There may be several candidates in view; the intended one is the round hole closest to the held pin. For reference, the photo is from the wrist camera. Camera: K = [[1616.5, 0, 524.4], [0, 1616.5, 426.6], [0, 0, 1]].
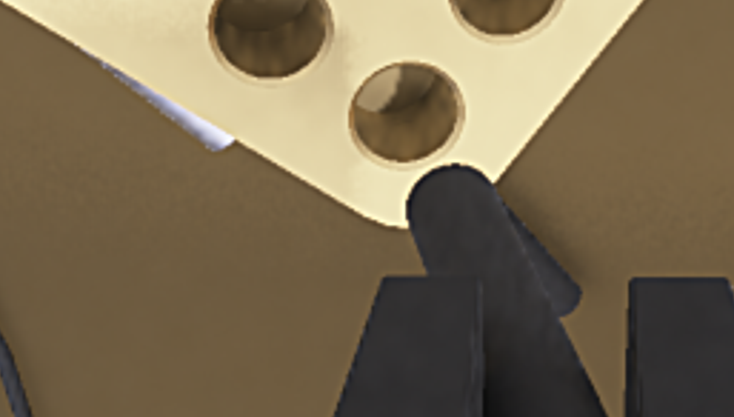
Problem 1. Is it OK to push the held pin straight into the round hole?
Yes. It's lined up and straight, so guide it straight in.
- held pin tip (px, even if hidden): (449, 201)
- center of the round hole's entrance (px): (407, 117)
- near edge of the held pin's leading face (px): (437, 172)
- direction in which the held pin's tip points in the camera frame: [-0.23, -0.56, 0.80]
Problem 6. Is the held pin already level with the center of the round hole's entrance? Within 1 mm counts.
no
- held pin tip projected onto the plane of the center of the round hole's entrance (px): (412, 112)
